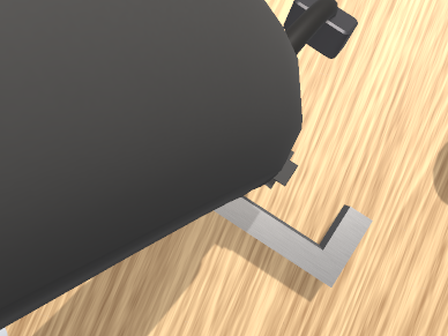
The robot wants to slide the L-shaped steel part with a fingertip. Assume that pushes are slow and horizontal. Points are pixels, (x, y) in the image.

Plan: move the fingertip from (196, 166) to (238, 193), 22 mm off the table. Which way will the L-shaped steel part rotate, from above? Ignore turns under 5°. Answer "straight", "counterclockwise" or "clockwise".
straight
